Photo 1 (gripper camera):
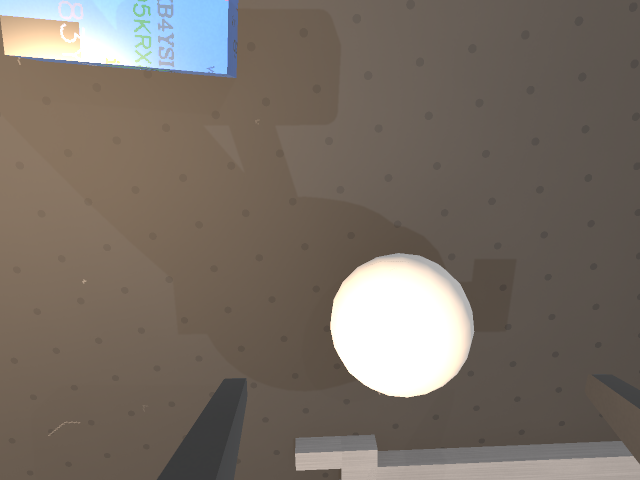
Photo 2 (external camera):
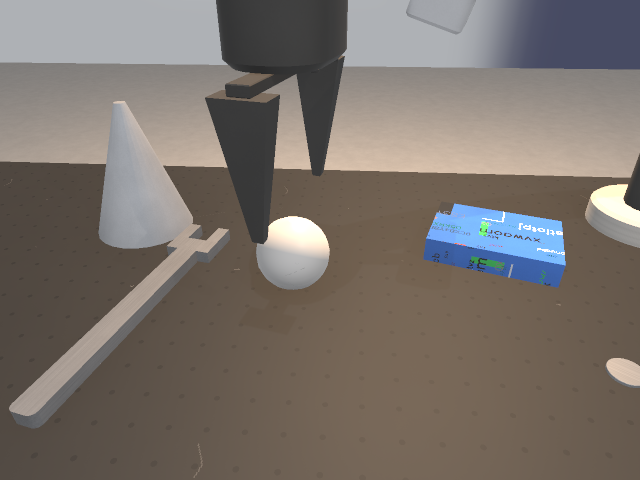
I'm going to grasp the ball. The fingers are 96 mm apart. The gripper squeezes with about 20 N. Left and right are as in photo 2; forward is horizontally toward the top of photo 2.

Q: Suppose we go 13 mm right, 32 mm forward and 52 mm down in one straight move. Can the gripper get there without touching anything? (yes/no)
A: no
